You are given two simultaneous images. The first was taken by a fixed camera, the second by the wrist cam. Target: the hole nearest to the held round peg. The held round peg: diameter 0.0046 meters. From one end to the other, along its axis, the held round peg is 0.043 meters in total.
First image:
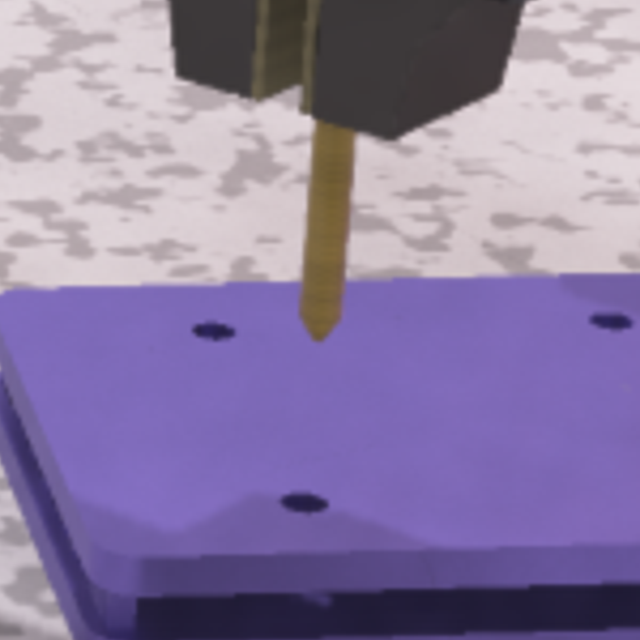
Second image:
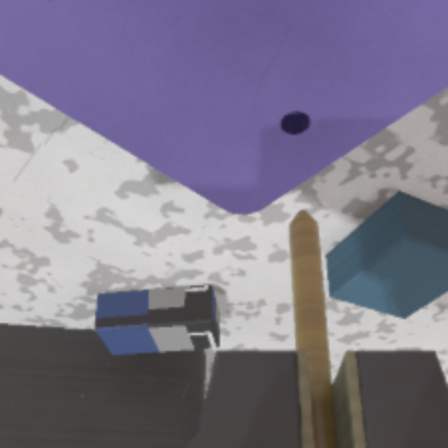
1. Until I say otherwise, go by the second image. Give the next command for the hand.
It's lined up and straight, so push it straight in.
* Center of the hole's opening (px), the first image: (304, 503)
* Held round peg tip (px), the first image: (318, 339)
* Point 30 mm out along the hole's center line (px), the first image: (325, 239)
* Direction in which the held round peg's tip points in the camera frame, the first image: [0.00, 0.91, 0.42]
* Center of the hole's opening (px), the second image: (295, 123)
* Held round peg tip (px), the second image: (302, 212)
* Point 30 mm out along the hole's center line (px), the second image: (306, 275)
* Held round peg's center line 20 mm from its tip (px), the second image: (310, 327)
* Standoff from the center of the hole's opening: 19 mm
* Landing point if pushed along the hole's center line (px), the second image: (295, 122)
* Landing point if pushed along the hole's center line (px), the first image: (305, 502)
